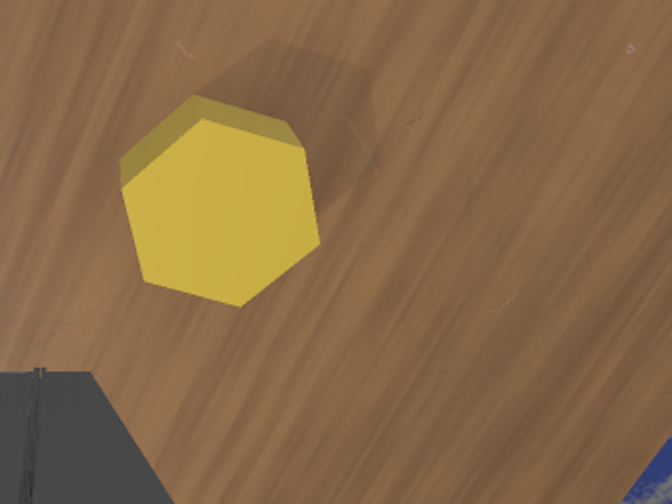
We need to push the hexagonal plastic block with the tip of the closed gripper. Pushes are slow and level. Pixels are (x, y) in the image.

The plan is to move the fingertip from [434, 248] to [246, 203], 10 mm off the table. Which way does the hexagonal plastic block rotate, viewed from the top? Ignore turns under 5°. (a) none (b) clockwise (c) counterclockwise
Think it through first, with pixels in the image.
In the image, it goes mostly left.
The center of mass is at [216, 200]. Projected to the push's height, it's at [215, 196].
The push's line passes through the center of mass.
Pushing left, through the center of mass, slides it with almost no turn.
Answer: a
